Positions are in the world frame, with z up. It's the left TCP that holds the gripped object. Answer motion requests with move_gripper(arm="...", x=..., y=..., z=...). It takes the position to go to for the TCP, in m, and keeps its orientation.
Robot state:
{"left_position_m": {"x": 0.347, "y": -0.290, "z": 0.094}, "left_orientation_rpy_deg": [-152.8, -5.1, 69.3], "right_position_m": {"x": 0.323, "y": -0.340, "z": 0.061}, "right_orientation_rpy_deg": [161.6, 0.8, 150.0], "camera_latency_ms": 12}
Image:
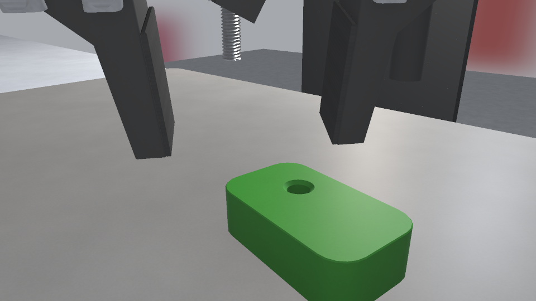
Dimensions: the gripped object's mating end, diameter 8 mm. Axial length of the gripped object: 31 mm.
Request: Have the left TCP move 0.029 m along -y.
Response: move_gripper(arm="left", x=0.347, y=-0.319, z=0.094)
